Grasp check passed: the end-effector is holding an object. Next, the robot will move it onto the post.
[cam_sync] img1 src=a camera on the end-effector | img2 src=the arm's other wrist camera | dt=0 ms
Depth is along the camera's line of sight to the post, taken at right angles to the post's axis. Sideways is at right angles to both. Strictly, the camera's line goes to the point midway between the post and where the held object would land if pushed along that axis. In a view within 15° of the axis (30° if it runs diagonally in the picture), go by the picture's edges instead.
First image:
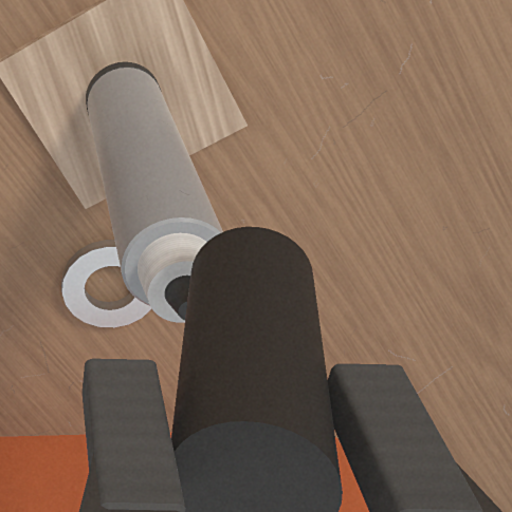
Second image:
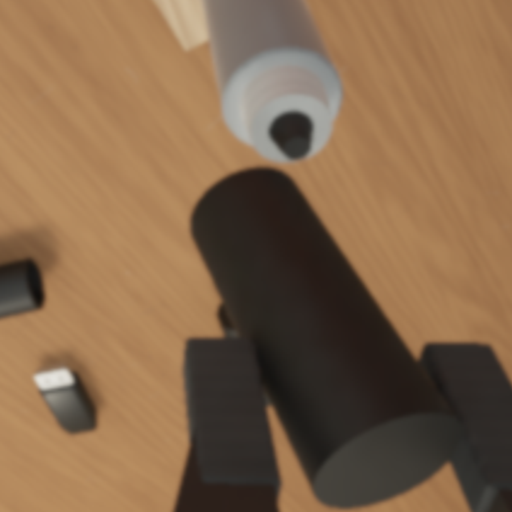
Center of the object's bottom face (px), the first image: x=250, y=277
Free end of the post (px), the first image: x=191, y=311
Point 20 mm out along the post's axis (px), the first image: x=215, y=387
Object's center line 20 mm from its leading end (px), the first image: x=251, y=348
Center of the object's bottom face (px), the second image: x=244, y=212
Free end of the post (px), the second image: x=297, y=149
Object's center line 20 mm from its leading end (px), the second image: x=294, y=299
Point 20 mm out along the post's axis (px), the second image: x=322, y=229
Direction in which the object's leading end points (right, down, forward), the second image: [-0.24, -0.61, 0.76]
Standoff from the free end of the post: 0.0041 m
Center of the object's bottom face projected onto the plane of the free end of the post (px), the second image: x=241, y=196
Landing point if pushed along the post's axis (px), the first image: x=244, y=264
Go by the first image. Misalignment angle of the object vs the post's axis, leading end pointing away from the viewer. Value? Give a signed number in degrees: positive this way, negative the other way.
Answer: 7
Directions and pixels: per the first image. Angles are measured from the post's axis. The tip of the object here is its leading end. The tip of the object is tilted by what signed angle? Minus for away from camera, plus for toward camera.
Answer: -7°
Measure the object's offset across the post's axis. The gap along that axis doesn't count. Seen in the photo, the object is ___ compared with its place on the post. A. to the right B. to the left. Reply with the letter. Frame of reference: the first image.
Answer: A
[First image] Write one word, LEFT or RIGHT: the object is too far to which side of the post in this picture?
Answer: RIGHT
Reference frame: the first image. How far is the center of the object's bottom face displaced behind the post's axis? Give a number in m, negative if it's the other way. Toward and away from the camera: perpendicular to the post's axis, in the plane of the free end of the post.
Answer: -0.0059
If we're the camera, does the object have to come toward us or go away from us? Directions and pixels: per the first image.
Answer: away from us
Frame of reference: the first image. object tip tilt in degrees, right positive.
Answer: 13
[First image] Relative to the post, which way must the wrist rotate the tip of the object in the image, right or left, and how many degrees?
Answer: Left, 13 degrees
